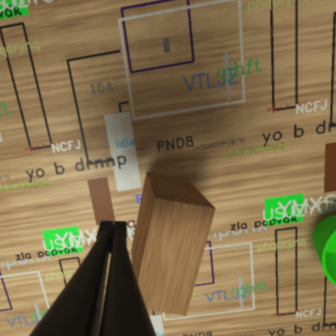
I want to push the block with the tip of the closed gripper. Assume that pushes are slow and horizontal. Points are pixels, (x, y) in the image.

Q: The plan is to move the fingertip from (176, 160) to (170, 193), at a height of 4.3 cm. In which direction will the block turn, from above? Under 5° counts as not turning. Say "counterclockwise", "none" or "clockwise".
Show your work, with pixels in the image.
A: In the image, it goes mostly down.
The center of mass is at (163, 233).
The push's line passes through the center of mass.
Pushing down, through the center of mass, slides it with almost no turn.
Answer: none
